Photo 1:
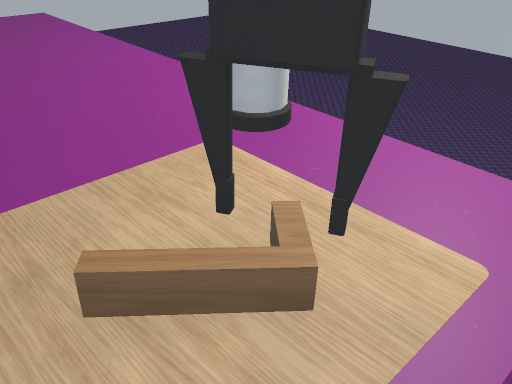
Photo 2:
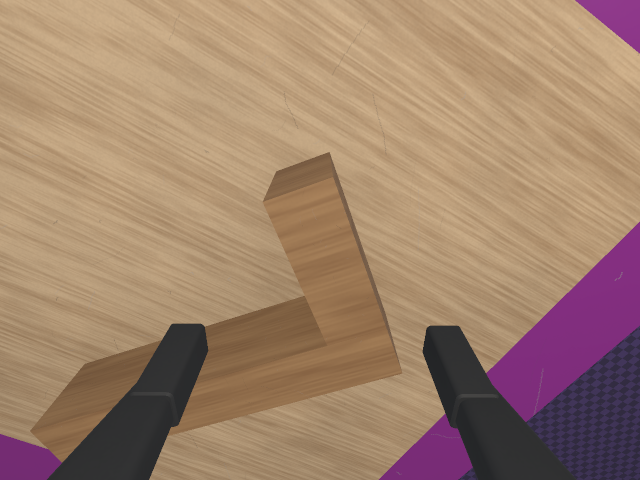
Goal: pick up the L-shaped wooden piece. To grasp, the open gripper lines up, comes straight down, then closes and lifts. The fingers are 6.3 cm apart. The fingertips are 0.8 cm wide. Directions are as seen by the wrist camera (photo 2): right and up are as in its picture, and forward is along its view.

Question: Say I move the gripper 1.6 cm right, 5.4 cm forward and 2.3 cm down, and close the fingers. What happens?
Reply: A finger hits the L-shaped wooden piece on the way in.

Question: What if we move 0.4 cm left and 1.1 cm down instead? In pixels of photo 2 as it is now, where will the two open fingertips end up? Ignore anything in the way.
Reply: (193, 374) and (410, 376)
